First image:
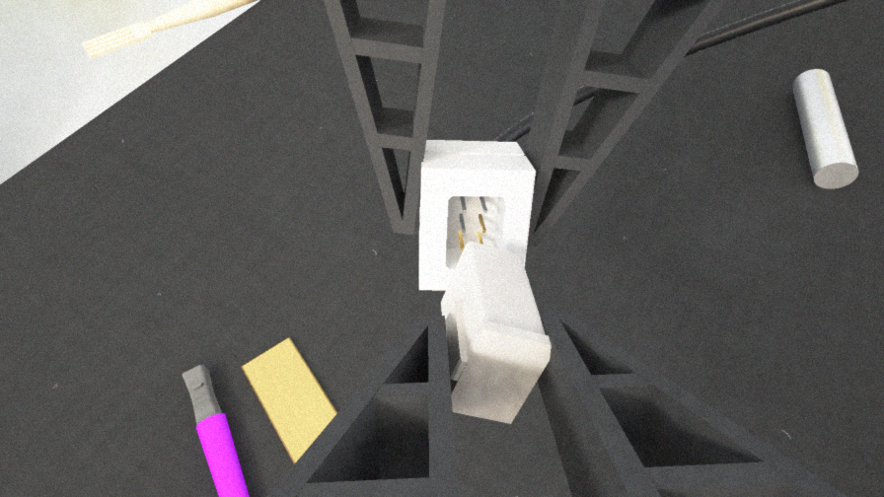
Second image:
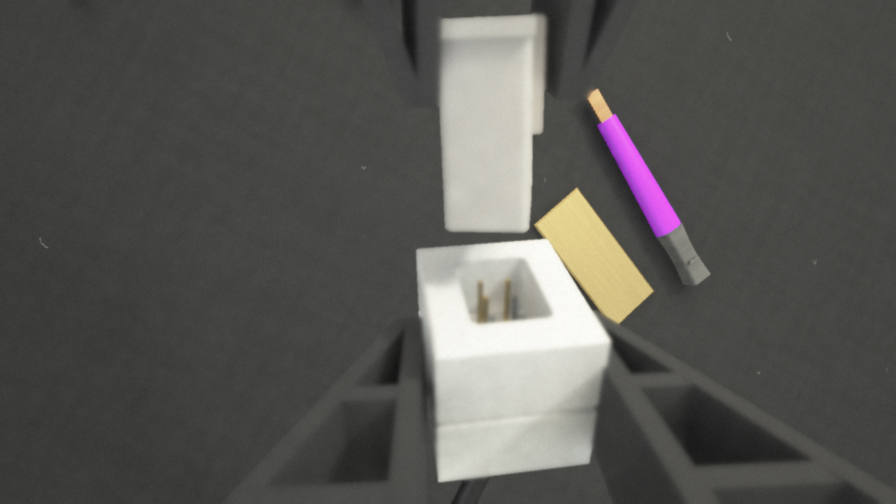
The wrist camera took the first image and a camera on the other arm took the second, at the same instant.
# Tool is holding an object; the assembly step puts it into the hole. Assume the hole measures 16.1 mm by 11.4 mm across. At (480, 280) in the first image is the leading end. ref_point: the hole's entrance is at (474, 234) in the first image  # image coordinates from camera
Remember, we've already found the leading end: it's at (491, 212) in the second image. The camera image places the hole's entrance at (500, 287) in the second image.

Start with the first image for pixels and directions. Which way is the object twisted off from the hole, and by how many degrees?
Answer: Clockwise, 17°

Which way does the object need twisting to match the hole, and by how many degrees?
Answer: Counterclockwise, 17°

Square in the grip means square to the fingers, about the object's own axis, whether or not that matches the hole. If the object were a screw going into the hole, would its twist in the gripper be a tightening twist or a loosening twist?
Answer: It would be a tightening twist of 21 degrees.

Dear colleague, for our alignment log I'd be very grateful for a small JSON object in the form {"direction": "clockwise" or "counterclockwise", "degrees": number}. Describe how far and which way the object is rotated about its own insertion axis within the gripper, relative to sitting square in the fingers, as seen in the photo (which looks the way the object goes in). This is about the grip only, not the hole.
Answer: {"direction": "clockwise", "degrees": 21}

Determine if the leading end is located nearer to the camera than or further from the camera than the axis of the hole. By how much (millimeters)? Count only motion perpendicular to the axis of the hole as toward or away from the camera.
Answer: 5.5 mm further

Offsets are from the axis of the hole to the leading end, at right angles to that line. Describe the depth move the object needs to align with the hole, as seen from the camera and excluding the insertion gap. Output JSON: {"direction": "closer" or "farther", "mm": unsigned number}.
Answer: {"direction": "closer", "mm": 5.5}

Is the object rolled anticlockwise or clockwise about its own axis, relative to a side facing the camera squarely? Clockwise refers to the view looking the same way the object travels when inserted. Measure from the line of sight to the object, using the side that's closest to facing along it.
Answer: clockwise

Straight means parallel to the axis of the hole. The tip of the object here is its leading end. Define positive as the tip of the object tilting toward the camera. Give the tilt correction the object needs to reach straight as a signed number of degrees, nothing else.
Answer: -7

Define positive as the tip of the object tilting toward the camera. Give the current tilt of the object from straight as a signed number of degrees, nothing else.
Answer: 7
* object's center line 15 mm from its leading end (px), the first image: (489, 332)
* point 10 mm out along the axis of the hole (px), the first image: (479, 255)
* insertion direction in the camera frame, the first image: [-0.04, -0.43, 0.90]
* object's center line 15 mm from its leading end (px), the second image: (490, 104)
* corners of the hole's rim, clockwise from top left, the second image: (453, 261), (525, 256), (556, 317), (470, 325)
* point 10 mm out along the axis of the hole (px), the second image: (503, 224)
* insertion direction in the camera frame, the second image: [0.01, 0.87, 0.50]
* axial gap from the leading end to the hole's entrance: 9.2 mm
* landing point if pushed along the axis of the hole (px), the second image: (489, 267)
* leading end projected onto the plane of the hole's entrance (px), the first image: (475, 258)

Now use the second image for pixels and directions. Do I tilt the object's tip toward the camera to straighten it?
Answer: No.

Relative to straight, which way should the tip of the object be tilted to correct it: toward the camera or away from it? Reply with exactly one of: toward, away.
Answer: away
